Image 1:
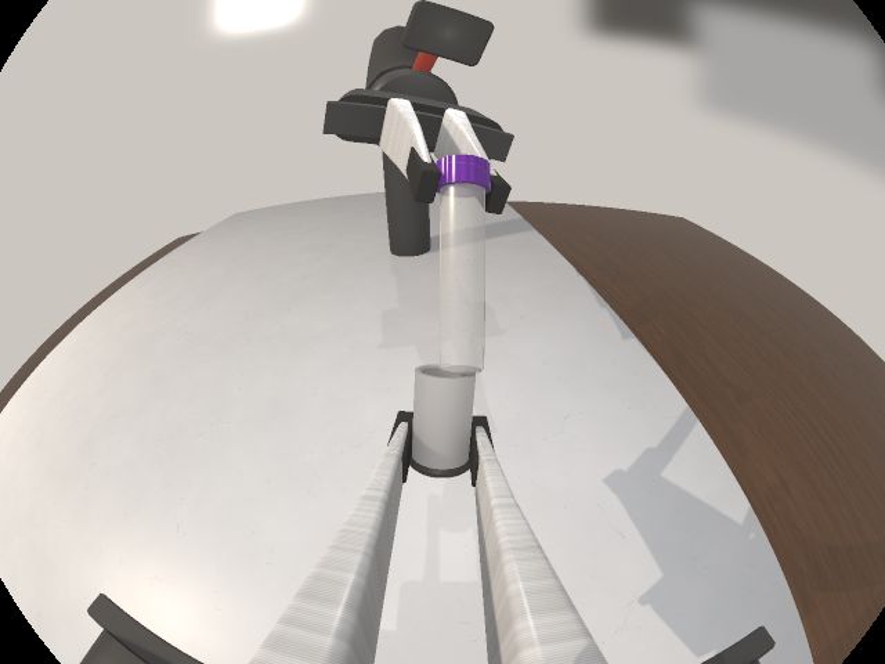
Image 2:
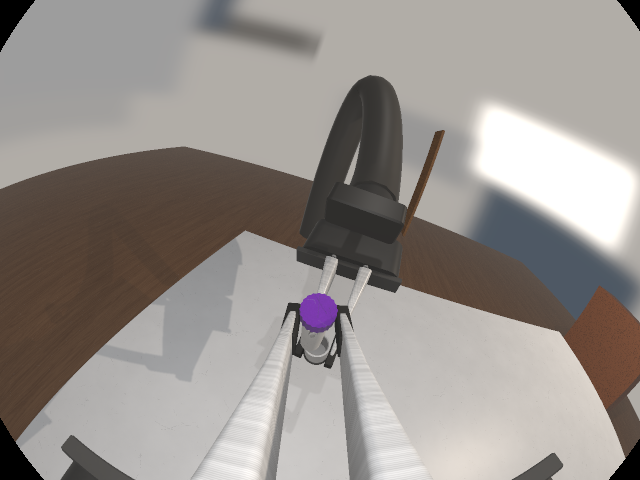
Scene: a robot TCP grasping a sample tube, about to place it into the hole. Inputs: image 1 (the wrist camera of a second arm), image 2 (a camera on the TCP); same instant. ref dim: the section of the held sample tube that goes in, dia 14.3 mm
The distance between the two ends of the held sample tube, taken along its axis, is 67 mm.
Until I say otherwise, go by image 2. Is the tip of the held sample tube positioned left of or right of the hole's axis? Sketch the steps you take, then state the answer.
Tip at [310, 341], hole at [317, 344]
Gap along the axis ≈ 0.6 mm
Pushed straight in, it lands at [310, 342]
Its miss has a component of 6.9 px left
Scale that way ≈ 1.38 px/mm
Offset = 6.9 / 1.38 = 5.0 mm
=> Left
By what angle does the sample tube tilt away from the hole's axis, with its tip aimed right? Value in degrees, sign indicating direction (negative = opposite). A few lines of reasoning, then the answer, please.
Tip at [310, 341]
50 mm back along its center line: [315, 321]
If it were straight, that would be at [309, 320]
The difference has a component of 6.0 px right
At about 1.89 px/mm, that's 6.0 / 1.89 = 3.2 mm
Its rear end leans asin(3.2 / 50) = 4° that way, so its tip points left
=> -4
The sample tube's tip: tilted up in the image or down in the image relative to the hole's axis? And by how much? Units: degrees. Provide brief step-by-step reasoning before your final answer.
Tip at [310, 341]
50 mm back along its center line: [315, 321]
If it were straight, that would be at [309, 320]
The difference has a component of 0.0 px up in the image
At about 1.76 px/mm, that's 0.0 / 1.76 = 0.0 mm
Its rear end leans asin(0.0 / 50) = 0° that way
=> 0°
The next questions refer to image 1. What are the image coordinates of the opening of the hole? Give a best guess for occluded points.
[445, 370]
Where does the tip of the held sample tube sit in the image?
[461, 369]
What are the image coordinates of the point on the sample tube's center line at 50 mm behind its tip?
[462, 213]
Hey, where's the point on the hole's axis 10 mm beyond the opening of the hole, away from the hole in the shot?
[447, 340]
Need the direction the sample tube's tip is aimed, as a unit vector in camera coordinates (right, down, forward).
[-0.01, 0.99, 0.11]
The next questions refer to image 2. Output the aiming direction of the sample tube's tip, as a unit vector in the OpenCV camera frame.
[-0.12, 0.63, 0.77]
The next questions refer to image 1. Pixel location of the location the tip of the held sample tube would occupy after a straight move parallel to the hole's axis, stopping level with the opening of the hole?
[461, 371]
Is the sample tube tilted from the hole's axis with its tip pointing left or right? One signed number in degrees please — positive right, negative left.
3
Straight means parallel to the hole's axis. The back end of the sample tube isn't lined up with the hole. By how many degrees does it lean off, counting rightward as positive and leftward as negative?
-3°
